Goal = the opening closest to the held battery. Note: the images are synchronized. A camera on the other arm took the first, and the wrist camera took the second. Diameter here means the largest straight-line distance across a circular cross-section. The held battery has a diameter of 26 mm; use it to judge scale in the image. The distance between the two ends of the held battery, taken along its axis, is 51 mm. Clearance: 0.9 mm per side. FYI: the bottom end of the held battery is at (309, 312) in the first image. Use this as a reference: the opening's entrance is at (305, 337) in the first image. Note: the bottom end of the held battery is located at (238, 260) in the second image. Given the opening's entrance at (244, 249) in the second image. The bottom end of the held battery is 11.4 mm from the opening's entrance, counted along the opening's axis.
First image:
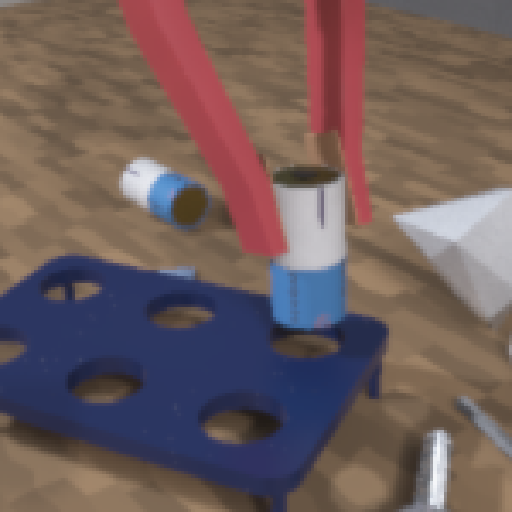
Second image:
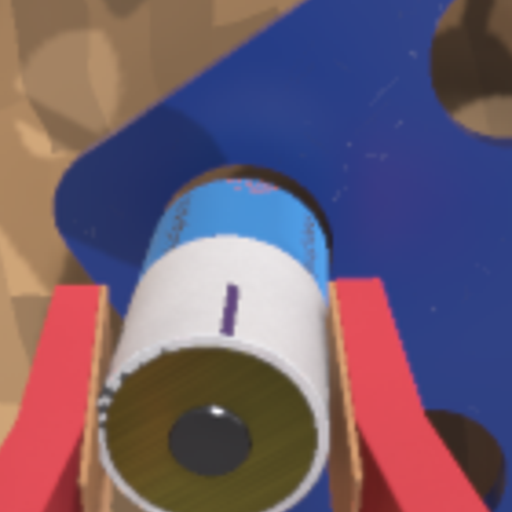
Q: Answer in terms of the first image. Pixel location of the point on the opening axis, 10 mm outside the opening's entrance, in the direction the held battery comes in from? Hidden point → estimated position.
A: (305, 313)
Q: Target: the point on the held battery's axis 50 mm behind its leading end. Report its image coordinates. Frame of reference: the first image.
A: (304, 176)
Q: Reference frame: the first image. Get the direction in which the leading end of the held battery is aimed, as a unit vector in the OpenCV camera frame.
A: [0.03, 0.90, 0.44]
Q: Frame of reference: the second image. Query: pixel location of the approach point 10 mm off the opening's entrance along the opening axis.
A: (240, 271)
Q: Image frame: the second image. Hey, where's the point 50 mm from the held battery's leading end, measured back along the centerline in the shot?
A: (210, 438)
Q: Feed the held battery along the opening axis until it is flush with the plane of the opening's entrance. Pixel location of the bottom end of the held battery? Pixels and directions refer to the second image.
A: (243, 236)
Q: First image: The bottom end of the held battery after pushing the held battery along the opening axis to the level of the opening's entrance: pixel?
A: (309, 339)
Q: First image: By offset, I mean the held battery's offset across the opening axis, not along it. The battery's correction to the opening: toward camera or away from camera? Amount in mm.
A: Away from camera, 1.7 mm.
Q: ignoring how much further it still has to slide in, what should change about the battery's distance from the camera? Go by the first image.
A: make it farther
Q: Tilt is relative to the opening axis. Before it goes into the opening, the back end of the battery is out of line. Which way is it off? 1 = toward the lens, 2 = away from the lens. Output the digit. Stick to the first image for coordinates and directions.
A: 2
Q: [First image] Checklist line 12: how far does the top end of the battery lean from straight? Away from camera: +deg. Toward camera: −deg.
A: 4°
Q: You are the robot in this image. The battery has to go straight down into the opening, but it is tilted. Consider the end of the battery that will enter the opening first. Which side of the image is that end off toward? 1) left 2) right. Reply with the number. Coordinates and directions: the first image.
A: 2
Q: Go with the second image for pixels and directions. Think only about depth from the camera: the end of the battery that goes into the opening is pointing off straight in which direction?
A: Toward the camera
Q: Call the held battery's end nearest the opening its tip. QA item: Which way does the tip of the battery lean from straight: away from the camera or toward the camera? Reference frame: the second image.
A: The tip leans 4° toward the camera.
